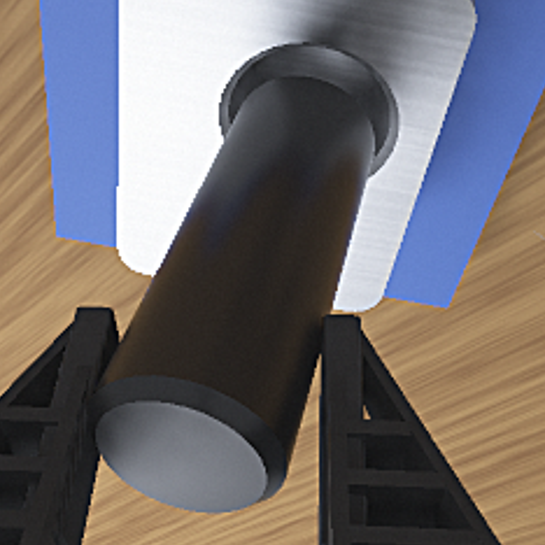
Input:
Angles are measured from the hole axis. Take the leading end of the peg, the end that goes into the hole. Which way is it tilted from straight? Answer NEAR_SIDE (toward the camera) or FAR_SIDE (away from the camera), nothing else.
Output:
FAR_SIDE
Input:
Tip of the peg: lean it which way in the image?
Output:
Left
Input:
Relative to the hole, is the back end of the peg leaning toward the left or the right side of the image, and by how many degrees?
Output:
Toward the left side, 7 degrees
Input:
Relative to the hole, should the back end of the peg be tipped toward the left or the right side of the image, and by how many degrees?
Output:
Toward the right side, 7 degrees
